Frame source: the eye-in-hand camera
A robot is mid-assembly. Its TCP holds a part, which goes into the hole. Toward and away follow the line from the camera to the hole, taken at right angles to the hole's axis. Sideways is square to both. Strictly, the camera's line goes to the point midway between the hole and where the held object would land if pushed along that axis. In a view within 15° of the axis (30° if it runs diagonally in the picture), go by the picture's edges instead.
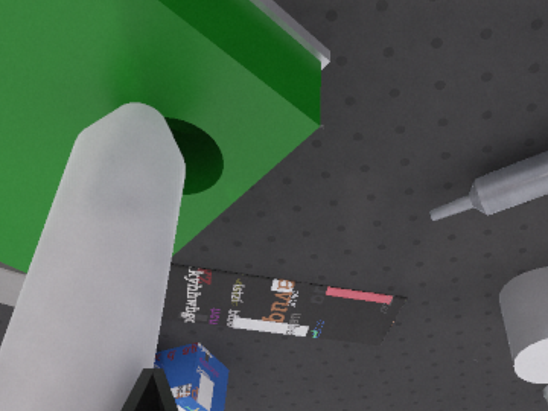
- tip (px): (140, 124)
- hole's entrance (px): (173, 158)
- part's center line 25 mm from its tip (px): (119, 208)
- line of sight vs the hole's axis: 41.9°
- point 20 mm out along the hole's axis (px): (157, 223)
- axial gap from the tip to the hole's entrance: 0.4 mm
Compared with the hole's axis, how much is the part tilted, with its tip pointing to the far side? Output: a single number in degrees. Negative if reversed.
1.1
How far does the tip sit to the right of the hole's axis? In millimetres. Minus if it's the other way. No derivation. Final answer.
-8.4
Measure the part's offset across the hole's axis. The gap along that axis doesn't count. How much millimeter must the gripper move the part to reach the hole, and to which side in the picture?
8.4 mm to the right
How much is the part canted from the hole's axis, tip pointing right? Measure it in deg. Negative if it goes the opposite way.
-2.2
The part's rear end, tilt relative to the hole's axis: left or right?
right
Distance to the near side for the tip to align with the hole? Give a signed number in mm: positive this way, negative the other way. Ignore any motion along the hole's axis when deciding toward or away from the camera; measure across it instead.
-6.5
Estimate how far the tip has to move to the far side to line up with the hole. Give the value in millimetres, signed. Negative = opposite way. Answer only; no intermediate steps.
6.5
